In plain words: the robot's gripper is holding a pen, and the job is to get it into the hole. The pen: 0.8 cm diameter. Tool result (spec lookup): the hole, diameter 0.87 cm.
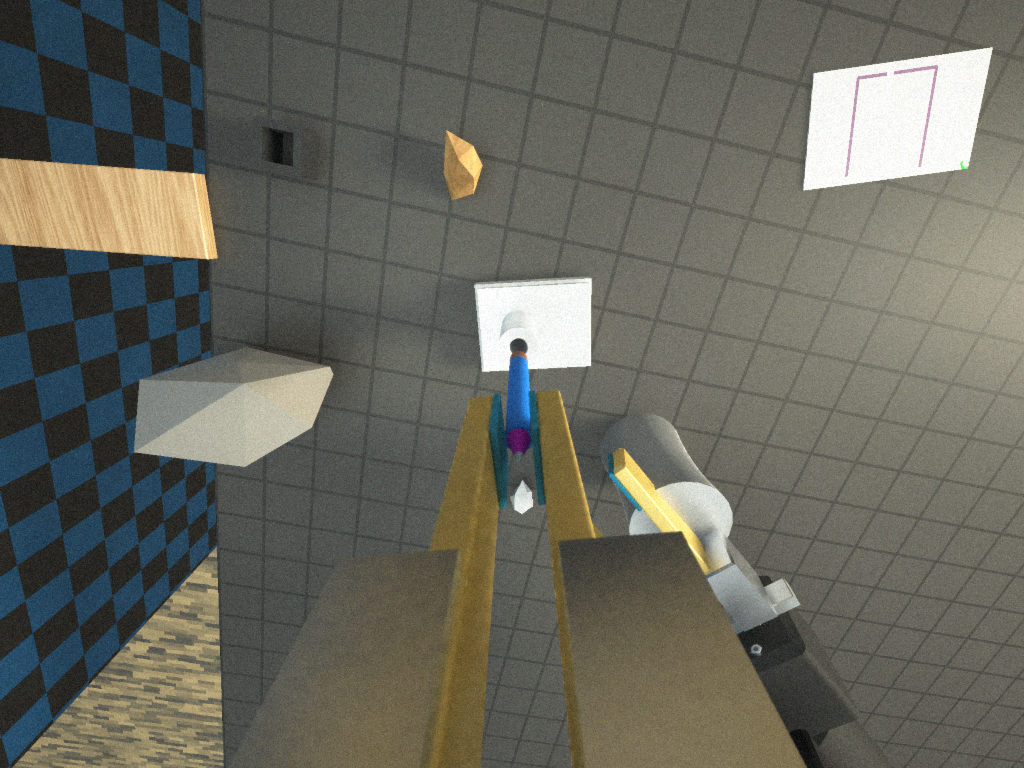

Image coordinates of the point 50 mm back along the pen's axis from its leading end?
(518, 402)

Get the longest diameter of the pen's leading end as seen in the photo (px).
13 px

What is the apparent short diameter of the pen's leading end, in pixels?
13 px

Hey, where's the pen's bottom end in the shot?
(518, 359)

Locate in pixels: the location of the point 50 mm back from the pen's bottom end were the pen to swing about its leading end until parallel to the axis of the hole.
(518, 402)

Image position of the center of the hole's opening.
(518, 347)

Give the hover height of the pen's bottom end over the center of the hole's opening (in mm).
16.1 mm

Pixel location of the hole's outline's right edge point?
(527, 347)

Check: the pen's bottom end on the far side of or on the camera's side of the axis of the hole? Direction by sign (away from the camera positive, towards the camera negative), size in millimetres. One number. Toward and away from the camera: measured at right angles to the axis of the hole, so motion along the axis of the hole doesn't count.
+0.7

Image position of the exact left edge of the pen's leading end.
(511, 359)

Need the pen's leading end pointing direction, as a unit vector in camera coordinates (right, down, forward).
[0.00, -0.35, 0.94]

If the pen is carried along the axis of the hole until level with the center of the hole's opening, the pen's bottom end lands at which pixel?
(518, 349)

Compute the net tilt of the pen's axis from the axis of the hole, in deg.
0°
